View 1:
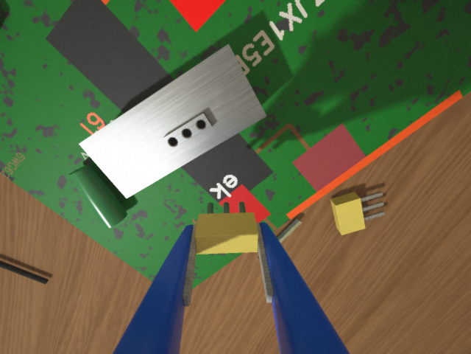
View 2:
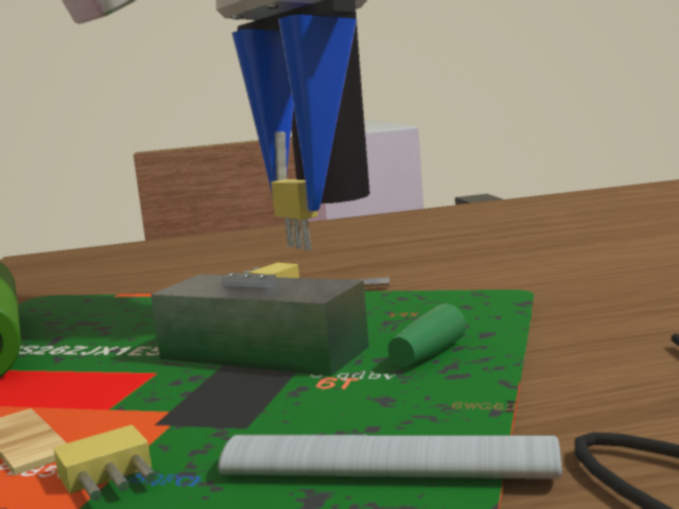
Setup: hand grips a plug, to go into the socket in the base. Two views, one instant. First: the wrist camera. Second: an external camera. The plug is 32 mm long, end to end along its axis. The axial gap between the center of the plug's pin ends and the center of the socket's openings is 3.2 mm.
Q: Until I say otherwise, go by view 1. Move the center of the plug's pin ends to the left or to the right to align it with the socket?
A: Left
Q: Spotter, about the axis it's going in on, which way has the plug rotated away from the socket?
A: Clockwise
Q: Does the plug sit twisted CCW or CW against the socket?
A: It sits twisted 30° CW.
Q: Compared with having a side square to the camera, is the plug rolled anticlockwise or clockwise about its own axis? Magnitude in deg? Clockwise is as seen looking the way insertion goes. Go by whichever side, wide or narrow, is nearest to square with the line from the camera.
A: 0 degrees
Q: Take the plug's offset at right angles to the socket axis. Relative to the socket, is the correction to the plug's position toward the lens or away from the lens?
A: Toward the lens
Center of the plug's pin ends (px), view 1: [226, 204]
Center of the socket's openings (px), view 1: [186, 133]
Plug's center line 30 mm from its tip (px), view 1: [227, 241]
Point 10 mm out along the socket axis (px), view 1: [183, 139]
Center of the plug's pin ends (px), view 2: [299, 248]
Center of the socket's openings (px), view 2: [248, 275]
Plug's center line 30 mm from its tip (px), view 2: [292, 185]
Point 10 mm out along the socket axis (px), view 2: [245, 253]
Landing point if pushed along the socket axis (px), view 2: [300, 254]
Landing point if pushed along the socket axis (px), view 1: [226, 201]
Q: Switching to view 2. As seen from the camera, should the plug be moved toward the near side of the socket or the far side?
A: near
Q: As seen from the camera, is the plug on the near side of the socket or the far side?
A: far
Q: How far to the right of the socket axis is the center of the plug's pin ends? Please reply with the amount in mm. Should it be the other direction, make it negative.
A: 24.3
